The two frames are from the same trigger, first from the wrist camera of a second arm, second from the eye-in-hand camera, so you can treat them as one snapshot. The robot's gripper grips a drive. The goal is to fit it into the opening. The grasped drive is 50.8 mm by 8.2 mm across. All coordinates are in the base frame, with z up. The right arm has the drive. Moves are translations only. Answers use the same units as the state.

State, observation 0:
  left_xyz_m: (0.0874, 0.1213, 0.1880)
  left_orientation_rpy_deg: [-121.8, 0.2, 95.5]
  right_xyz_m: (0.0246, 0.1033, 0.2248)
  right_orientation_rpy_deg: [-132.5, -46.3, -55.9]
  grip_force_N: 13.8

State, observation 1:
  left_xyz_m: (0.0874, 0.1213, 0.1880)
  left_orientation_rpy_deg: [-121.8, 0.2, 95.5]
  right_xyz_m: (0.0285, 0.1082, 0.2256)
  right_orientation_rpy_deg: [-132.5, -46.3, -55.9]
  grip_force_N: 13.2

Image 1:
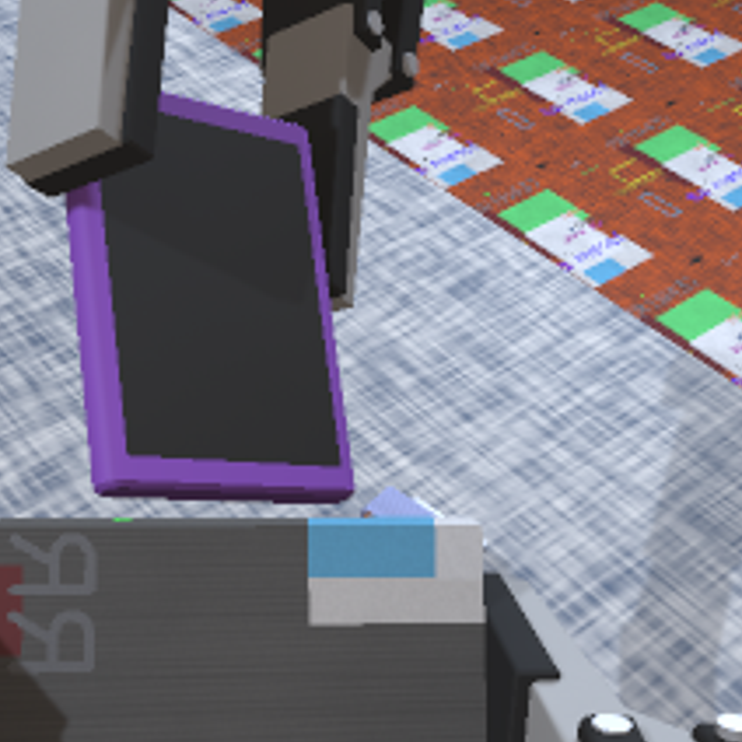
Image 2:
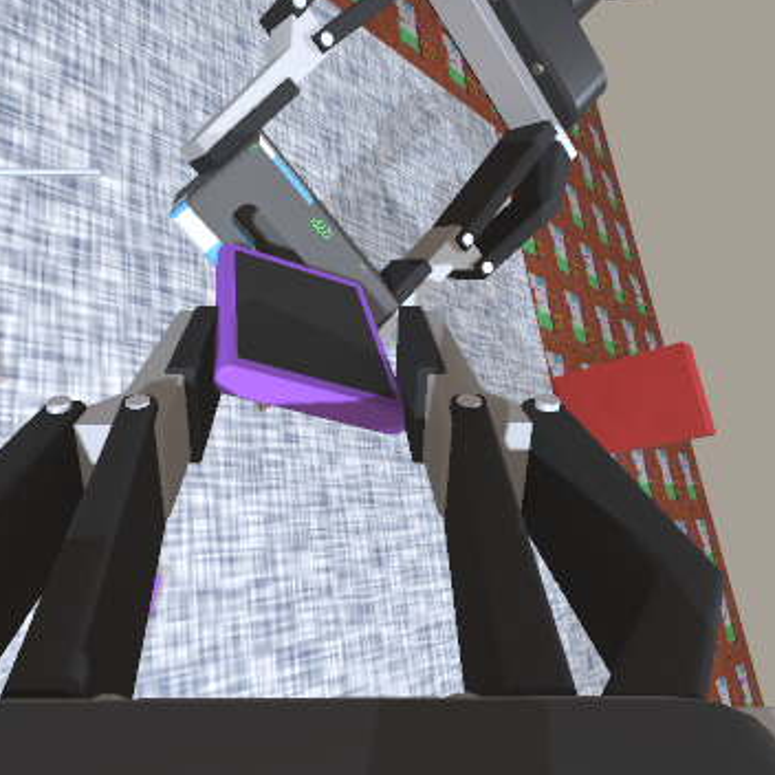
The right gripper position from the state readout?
(0.0285, 0.1082, 0.2256)
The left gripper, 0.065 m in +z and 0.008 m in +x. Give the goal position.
(0.0954, 0.1213, 0.2530)
